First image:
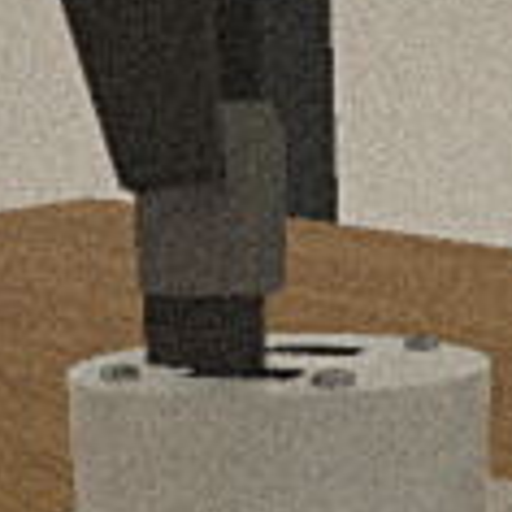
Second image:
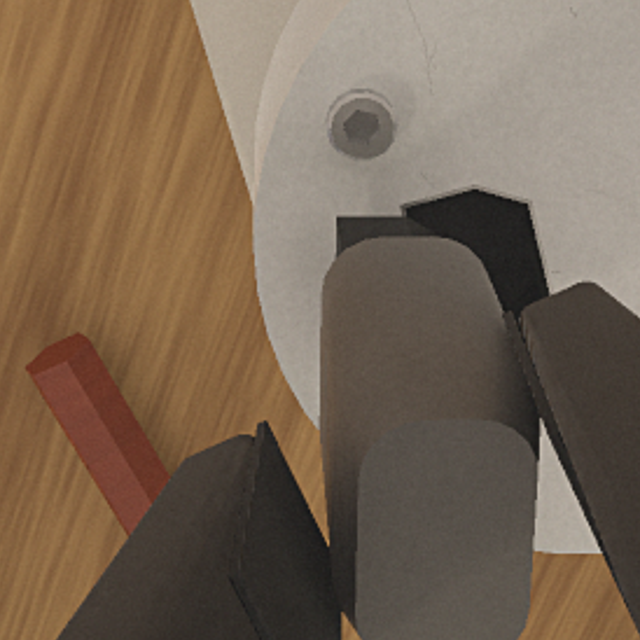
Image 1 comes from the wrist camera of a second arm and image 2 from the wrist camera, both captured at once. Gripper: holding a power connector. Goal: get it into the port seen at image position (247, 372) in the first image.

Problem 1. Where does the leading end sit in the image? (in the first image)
(212, 364)
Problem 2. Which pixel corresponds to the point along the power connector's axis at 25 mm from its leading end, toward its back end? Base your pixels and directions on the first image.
(208, 210)
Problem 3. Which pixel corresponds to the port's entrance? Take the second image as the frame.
(485, 281)
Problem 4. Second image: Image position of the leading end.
(391, 305)
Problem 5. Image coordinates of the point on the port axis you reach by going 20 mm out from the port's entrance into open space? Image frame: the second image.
(521, 369)
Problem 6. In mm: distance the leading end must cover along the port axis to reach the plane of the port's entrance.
3 mm
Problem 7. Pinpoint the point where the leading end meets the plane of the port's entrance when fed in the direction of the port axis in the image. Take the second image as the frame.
(388, 294)
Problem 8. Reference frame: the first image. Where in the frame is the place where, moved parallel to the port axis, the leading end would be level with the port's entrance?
(213, 382)
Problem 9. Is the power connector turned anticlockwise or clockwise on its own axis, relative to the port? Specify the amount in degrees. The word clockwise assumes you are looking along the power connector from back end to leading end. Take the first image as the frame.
clockwise, 16°
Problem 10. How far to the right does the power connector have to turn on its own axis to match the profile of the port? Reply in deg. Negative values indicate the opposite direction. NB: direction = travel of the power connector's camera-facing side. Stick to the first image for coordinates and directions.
16
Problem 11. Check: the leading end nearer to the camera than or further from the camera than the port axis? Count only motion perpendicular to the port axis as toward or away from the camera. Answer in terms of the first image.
nearer
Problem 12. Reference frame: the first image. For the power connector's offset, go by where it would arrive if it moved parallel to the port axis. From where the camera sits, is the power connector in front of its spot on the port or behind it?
in front
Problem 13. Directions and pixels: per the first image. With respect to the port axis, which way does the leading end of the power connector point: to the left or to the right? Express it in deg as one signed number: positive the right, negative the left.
0
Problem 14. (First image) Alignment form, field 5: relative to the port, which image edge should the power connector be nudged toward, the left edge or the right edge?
Right edge
